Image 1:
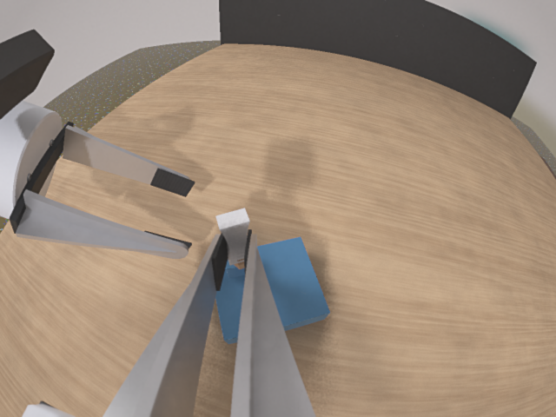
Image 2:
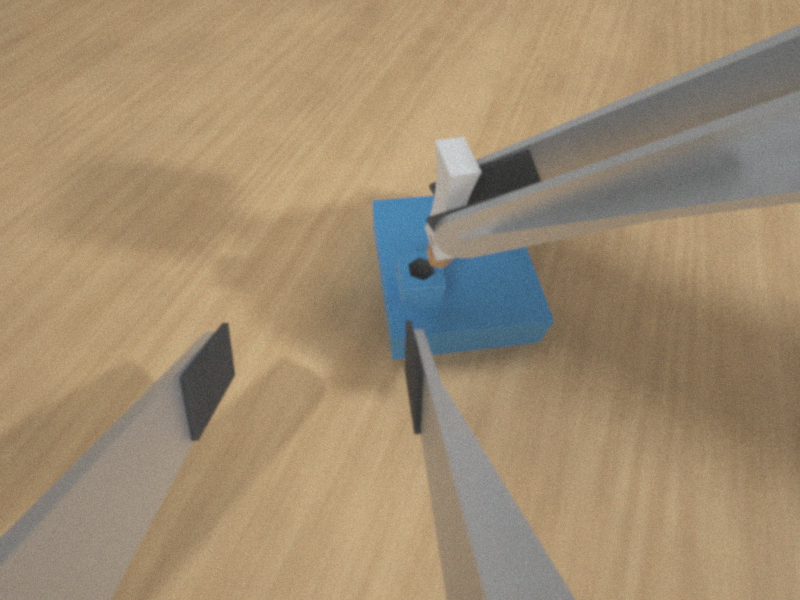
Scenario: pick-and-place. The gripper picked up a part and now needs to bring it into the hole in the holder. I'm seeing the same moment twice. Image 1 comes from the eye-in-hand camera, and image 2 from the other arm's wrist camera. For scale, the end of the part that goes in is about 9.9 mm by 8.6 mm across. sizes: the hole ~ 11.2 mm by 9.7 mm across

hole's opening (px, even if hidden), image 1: [236, 256]
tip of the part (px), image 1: [241, 263]
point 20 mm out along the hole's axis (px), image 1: [232, 240]
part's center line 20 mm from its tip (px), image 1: [238, 248]
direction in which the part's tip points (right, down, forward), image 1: [-0.05, 0.61, 0.79]
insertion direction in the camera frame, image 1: [-0.05, 0.61, 0.79]
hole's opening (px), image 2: [421, 268]
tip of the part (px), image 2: [439, 259]
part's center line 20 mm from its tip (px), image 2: [445, 224]
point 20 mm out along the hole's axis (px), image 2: [425, 234]
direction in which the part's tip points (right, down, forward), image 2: [-0.03, 0.53, 0.85]
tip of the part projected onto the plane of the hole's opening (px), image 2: [438, 262]
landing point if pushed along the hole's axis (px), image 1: [241, 264]

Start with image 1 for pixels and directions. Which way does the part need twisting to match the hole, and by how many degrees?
Clockwise, 5°

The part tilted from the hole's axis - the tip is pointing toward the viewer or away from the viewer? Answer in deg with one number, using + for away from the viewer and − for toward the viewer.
0

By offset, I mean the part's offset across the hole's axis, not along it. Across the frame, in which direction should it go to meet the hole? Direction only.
left

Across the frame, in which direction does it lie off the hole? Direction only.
right

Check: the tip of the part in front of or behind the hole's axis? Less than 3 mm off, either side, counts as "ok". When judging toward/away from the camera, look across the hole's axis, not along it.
in front
